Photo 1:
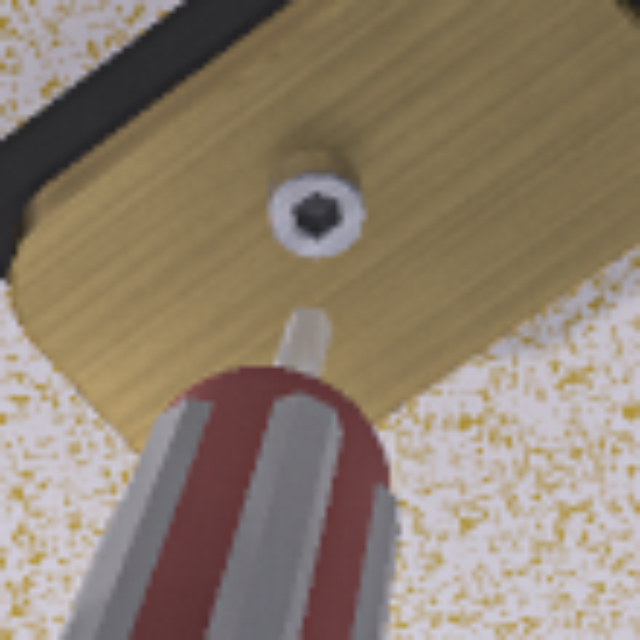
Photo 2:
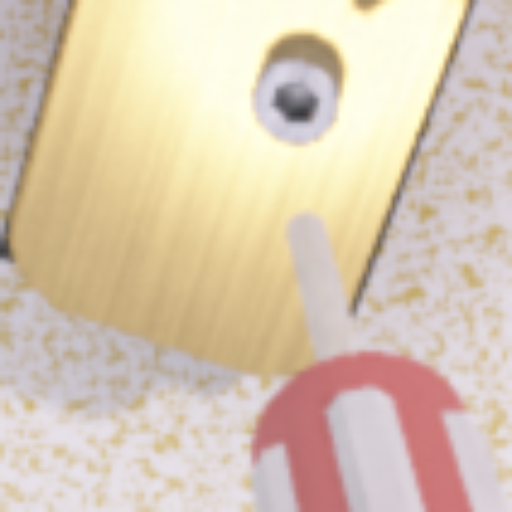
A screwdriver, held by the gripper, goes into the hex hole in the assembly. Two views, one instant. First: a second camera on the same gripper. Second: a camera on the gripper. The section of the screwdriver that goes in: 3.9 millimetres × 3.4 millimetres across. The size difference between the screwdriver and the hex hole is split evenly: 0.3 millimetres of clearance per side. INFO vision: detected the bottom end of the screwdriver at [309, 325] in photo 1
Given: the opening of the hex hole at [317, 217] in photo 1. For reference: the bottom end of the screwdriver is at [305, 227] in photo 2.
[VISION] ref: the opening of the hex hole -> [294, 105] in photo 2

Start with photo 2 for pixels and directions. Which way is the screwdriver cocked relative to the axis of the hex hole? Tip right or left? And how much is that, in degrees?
left, 12 degrees
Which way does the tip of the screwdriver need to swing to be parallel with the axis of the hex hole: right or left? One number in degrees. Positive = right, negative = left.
12
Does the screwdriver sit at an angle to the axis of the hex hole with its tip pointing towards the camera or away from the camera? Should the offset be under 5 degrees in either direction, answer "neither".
neither
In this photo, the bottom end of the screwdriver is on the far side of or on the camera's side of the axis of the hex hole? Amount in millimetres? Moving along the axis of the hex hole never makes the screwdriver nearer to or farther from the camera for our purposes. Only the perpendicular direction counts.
far side, 0.5 mm
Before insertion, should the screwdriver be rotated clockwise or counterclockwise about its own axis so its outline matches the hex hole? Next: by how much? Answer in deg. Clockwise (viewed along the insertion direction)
Unclear from this view: somewhere between 27 degrees clockwise and 5 degrees counterclockwise. A closer look or another angle would help.
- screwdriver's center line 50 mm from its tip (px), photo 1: [249, 544]
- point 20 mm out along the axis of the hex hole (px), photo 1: [330, 310]
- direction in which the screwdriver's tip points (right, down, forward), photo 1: [0.11, -0.37, 0.92]
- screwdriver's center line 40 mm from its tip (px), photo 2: [364, 457]
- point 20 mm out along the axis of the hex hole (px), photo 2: [276, 177]
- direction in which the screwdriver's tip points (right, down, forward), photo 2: [-0.22, -0.58, 0.79]
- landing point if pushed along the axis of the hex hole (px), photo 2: [328, 118]
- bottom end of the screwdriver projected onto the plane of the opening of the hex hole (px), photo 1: [294, 188]
